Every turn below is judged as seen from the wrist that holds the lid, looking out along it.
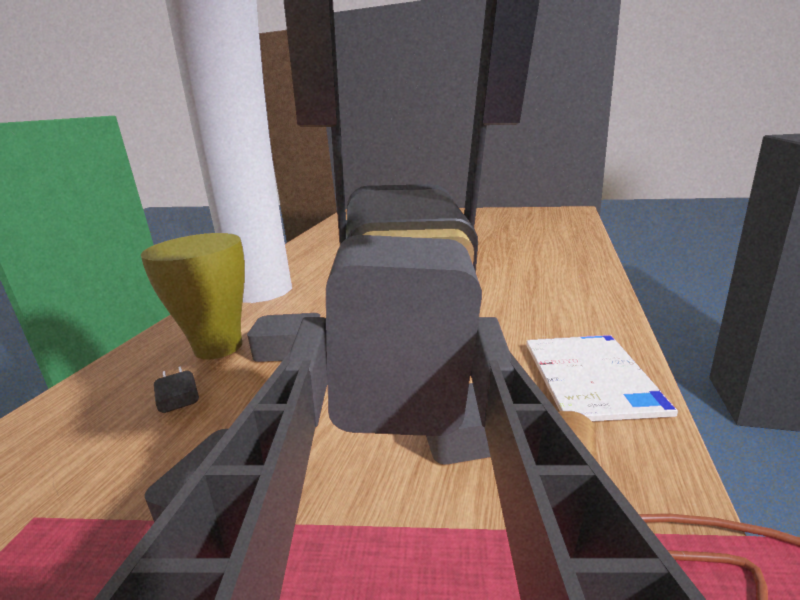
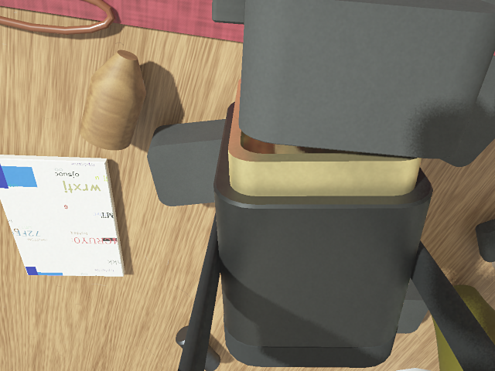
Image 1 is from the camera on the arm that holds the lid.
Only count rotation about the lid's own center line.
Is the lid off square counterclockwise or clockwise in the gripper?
Clockwise
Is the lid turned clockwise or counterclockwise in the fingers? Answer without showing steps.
Clockwise
